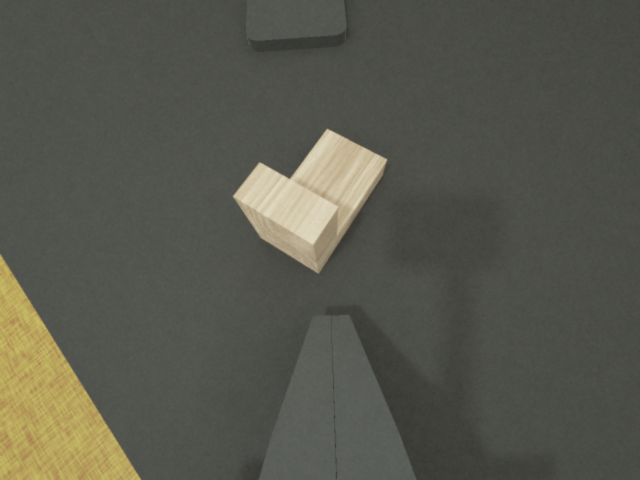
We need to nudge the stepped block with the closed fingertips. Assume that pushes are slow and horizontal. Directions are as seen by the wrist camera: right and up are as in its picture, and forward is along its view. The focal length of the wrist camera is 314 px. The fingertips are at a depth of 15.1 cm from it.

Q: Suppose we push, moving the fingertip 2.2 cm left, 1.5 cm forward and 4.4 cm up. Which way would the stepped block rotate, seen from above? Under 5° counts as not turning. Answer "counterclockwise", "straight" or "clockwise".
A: clockwise

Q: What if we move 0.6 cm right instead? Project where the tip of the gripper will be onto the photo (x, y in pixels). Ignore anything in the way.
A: [342, 324]

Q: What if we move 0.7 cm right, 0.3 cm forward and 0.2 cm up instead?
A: [346, 318]

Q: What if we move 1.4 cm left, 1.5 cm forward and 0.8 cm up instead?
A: [304, 302]
